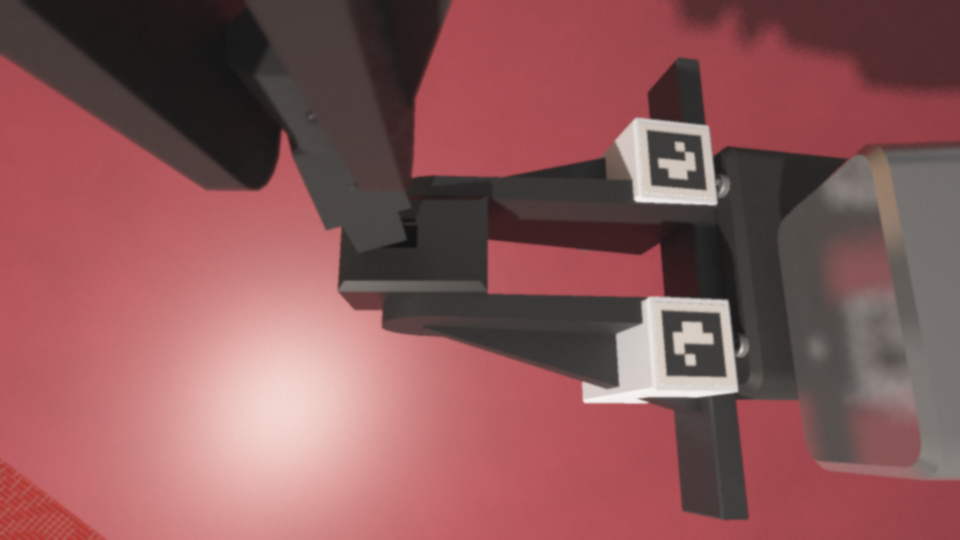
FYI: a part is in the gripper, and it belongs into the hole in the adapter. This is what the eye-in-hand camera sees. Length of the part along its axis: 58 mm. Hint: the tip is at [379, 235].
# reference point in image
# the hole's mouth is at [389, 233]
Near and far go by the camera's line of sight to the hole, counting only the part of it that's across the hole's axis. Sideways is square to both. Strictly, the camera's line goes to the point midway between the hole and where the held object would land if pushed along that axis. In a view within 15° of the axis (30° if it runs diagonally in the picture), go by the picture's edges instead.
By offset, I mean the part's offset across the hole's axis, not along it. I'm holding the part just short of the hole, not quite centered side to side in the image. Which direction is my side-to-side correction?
Rightward.
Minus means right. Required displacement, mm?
-1.8 mm
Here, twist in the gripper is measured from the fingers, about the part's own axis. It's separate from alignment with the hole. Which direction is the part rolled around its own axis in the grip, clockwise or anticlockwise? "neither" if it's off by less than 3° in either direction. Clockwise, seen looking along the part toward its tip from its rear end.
anticlockwise
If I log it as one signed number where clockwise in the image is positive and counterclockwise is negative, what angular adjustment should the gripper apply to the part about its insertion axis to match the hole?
16°
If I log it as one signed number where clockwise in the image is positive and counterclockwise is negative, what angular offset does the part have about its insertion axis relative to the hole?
-16°
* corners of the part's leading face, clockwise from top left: [354, 231], [399, 218], [405, 240], [359, 252]
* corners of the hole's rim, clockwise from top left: [362, 218], [418, 218], [417, 248], [360, 248]
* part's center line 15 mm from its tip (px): [366, 205]
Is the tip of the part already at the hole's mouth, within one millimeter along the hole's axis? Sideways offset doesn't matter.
yes
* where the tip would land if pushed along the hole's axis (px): [380, 235]
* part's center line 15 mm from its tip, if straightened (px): [366, 205]
